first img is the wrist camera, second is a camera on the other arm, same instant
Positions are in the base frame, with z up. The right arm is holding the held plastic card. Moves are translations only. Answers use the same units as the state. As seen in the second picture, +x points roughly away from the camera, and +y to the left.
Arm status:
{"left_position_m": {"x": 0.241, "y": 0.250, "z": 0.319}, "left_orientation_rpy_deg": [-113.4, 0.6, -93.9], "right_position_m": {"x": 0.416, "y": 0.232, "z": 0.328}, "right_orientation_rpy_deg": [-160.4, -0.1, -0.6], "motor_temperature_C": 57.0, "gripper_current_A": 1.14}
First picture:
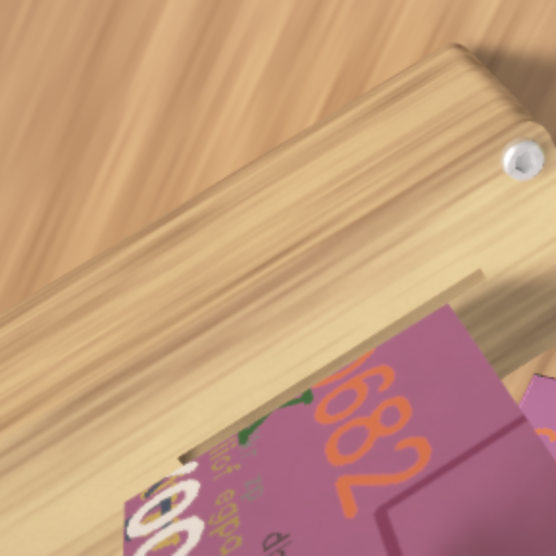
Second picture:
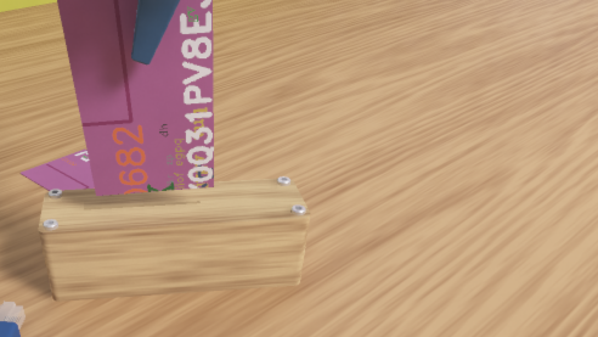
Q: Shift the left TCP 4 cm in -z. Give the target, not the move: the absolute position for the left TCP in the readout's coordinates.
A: {"x": 0.241, "y": 0.250, "z": 0.279}
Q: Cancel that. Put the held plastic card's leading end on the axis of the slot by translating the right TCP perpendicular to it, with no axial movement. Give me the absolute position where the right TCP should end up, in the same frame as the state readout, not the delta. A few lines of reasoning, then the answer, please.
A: Now at {"x": 0.416, "y": 0.232, "z": 0.328}
Move by {"x": 0.006, "y": 0.006, "z": 0.000}
x: 0.416 + 0.006 = 0.422
y: 0.232 + 0.006 = 0.238
z: 0.328 + 0.000 = 0.328
So: {"x": 0.422, "y": 0.238, "z": 0.328}
